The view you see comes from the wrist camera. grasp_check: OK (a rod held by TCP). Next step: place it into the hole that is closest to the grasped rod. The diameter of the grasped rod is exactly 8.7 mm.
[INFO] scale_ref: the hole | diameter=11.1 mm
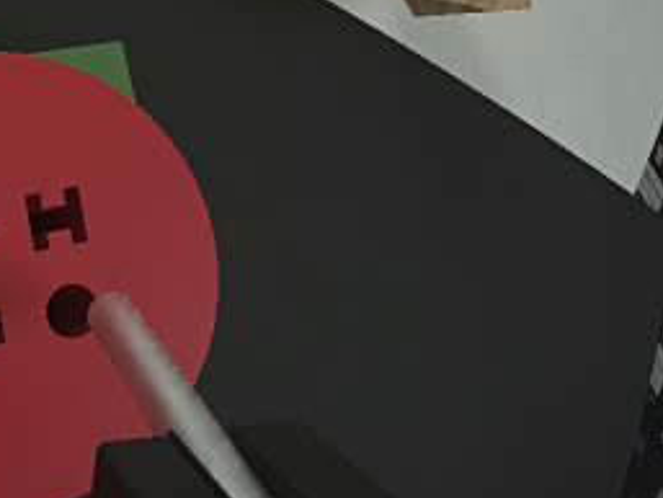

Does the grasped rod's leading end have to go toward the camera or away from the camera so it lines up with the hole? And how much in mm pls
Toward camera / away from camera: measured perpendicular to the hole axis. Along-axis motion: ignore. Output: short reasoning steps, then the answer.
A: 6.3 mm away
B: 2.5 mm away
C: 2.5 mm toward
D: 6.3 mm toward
Leading end at (109,311), hole at (72,311)
Gap along the axis ≈ 13.6 mm
Pushed straight in, it lands at (84,311)
Its miss has a component of 11.9 px away from the camera
Scale that way ≈ 4.72 px/mm
Offset = 11.9 / 4.72 = 2.5 mm
So: C

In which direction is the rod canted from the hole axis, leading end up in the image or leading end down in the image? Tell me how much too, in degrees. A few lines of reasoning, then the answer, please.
Leading end at (109,311)
50 mm back along its center line: (211,469)
If it were straight, that would be at (244,311)
The difference has a component of 161.0 px down in the image
At about 7.36 px/mm, that's 161.0 / 7.36 = 21.9 mm
Its back end leans asin(21.9 / 50) = 26° that way, so its leading end points up in the image
So: 26° up

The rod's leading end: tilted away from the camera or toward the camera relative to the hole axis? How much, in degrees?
1° away

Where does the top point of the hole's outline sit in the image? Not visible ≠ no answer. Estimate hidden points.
(74,283)

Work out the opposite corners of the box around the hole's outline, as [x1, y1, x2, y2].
[46, 283, 98, 338]

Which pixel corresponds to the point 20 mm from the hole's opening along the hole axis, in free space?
(108,312)

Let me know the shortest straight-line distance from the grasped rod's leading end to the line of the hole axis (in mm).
2.5
